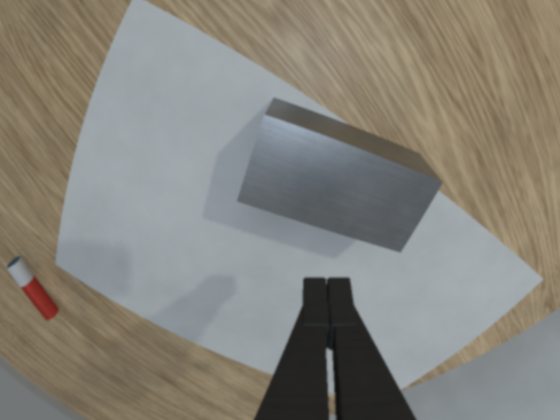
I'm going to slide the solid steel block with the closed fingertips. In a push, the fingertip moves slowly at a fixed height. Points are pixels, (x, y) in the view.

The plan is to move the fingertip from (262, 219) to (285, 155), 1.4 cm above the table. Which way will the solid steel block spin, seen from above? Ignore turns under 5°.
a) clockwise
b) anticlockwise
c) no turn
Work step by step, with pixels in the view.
In the view, it goes mostly up.
The center of mass is at (338, 174). Projected to the push's height, it's at (337, 170).
The push's line passes left of the center of mass.
Pushing up, left of the center of mass, turns it clockwise.
Answer: a
